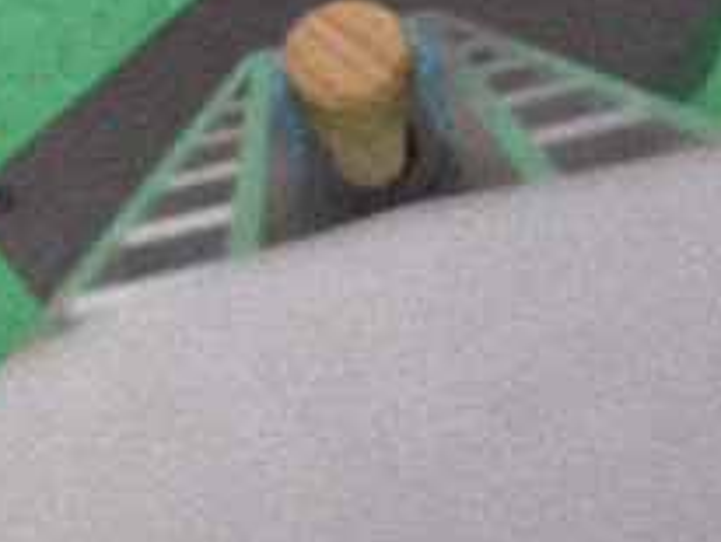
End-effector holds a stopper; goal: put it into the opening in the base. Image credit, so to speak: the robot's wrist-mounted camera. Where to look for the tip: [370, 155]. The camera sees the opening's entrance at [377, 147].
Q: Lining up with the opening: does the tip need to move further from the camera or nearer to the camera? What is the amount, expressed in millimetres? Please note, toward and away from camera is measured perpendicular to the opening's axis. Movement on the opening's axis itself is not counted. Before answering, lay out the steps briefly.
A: Tip at [370, 155], opening at [377, 147]
Gap along the axis ≈ 2.2 mm
Pushed straight in, it lands at [372, 162]
Its miss has a component of 13.0 px nearer to the camera
Scale that way ≈ 6.02 px/mm
Offset = 13.0 / 6.02 = 2.2 mm
Answer: further, 2.2 mm

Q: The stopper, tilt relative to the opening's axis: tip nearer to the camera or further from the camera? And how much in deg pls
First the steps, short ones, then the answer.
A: Tip at [370, 155]
20 mm back along its center line: [353, 81]
If it were straight, that would be at [353, 86]
The difference has a component of 5.1 px further from the camera
At about 6.55 px/mm, that's 5.1 / 6.55 = 0.8 mm
Its top leans asin(0.8 / 20) = 2° that way, so its tip points nearer to the camera
Answer: nearer, 2°
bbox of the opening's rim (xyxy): [337, 111, 419, 185]
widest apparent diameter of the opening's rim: 83 px
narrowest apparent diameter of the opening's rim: 73 px
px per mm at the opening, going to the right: 6.7
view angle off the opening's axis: 28°
